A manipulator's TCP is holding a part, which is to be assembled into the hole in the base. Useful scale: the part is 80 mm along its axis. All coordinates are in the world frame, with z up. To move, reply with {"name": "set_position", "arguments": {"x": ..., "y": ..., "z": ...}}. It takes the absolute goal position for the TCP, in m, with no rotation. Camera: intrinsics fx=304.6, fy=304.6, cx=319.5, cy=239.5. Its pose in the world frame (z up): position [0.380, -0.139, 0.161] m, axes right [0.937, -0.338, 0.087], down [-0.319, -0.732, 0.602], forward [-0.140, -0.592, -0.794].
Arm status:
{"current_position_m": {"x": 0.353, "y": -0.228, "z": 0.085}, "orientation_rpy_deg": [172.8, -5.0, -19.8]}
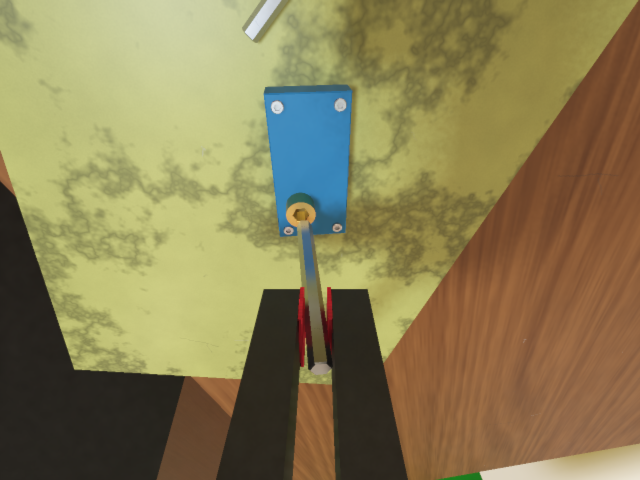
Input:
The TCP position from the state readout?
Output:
{"x": 0.353, "y": -0.228, "z": 0.085}

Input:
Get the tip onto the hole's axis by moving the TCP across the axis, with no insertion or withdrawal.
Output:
{"name": "set_position", "arguments": {"x": 0.353, "y": -0.224, "z": 0.085}}
